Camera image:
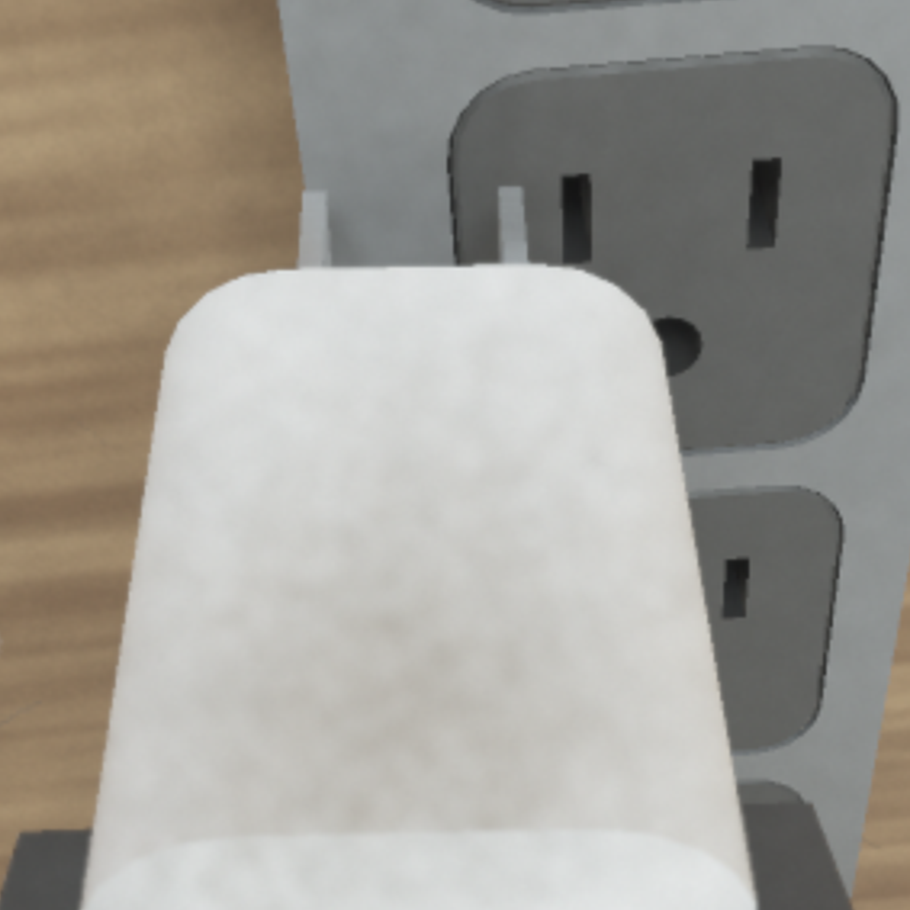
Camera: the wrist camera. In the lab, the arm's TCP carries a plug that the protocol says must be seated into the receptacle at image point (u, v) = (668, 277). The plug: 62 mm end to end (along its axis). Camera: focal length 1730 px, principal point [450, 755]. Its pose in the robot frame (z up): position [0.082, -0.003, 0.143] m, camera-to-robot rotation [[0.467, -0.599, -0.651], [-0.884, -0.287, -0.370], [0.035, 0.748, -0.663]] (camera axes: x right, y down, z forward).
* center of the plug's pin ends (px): [415, 295]
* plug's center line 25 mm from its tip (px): [417, 537]
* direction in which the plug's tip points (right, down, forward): [-0.02, -0.75, 0.66]
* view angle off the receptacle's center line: 34 degrees
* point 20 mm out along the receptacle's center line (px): [706, 458]
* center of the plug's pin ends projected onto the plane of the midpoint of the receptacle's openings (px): [414, 275]
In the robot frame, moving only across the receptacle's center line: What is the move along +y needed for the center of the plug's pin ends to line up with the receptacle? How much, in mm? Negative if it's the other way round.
-16.0
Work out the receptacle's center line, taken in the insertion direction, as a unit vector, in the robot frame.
[0.00, 0.00, -1.00]
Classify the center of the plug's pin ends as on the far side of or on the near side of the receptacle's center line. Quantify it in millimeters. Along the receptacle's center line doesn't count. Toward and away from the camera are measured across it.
3.2 mm to the near side
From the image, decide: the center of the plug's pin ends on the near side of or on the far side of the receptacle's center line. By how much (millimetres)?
3.2 mm to the near side
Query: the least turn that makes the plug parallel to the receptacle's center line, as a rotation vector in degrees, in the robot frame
[1, 0, 0]
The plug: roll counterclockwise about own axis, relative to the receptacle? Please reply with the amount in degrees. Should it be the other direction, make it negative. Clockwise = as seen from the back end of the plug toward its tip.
-3
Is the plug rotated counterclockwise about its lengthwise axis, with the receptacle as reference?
no
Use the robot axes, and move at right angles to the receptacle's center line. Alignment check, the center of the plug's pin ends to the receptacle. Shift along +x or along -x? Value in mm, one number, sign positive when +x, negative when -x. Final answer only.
7.8
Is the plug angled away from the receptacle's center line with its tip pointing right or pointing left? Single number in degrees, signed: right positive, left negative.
1
